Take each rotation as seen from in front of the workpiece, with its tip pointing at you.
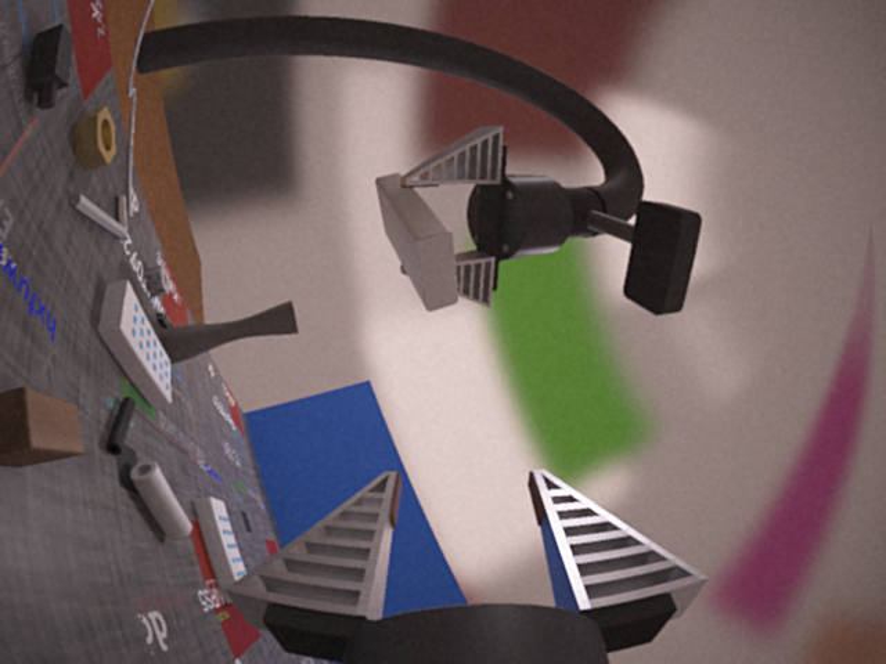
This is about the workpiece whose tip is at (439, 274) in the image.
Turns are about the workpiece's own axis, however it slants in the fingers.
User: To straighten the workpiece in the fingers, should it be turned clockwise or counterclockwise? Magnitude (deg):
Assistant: Clockwise, 13 degrees
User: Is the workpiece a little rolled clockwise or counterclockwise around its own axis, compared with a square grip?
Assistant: Counterclockwise
